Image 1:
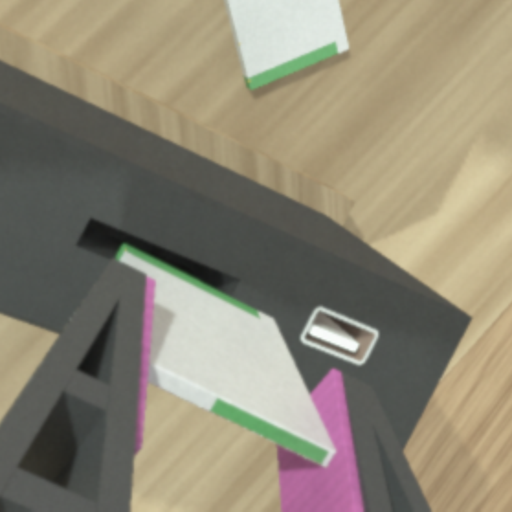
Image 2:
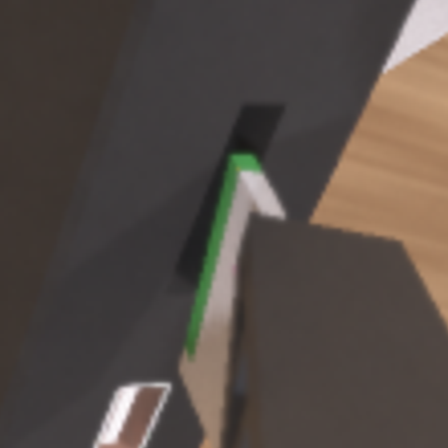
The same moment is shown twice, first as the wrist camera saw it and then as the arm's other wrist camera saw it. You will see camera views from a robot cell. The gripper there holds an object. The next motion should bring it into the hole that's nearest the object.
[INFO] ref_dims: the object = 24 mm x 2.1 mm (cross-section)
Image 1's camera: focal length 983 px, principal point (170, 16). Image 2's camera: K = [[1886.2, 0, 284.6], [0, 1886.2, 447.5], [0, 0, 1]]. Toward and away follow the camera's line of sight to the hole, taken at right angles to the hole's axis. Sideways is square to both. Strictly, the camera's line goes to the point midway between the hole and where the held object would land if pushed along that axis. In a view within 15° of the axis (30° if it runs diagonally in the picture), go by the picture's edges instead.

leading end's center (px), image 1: (195, 287)
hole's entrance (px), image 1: (161, 263)
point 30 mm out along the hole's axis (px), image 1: (262, 374)
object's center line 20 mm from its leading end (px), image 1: (218, 359)
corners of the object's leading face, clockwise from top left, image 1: (123, 242), (272, 318), (265, 330), (115, 256)
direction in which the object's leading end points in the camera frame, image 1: [-0.11, -0.15, 0.98]
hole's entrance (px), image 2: (222, 204)
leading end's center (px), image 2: (214, 265)
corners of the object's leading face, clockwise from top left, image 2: (230, 153), (252, 154), (199, 368), (178, 368)
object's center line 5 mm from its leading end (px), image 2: (229, 297)
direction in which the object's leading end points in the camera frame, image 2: [-0.30, -0.65, 0.70]
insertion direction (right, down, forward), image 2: [-0.32, -0.82, 0.48]
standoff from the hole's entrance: 3.4 mm
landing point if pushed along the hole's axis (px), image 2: (203, 237)
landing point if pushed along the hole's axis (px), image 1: (185, 277)
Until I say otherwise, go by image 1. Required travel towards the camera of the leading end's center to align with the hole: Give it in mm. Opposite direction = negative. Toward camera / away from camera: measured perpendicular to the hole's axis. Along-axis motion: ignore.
4.5
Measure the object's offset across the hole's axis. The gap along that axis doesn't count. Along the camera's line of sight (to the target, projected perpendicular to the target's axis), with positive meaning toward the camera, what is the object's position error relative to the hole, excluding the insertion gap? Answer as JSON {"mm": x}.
{"mm": -4.5}
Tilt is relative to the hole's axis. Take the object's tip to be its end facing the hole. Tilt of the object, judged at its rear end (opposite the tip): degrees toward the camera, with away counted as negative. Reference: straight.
12°
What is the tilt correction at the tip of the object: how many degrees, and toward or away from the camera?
12° toward the camera
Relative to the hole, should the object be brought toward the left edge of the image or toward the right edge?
It should be brought toward the left edge.
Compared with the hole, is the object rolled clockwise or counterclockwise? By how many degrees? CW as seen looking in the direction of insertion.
0 degrees
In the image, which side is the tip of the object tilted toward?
Right
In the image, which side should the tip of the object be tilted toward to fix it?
Left
